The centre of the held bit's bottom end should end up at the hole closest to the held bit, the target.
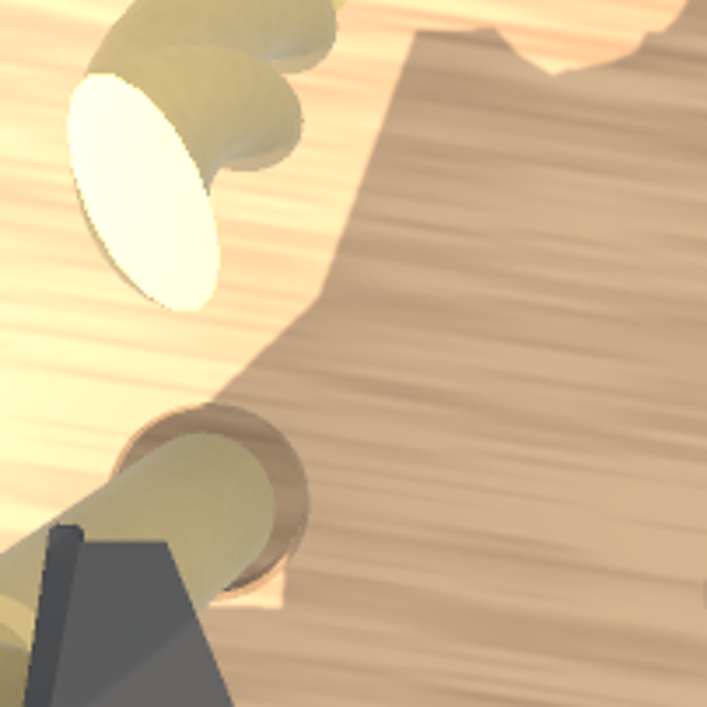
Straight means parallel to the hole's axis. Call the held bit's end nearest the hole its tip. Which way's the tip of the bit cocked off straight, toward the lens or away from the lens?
Away
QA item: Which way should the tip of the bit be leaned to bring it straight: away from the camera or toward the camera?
The tip should be leaned 5.5° toward the camera.
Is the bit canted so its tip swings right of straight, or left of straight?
Right
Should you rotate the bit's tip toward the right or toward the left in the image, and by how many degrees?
Toward the left, 9.3°
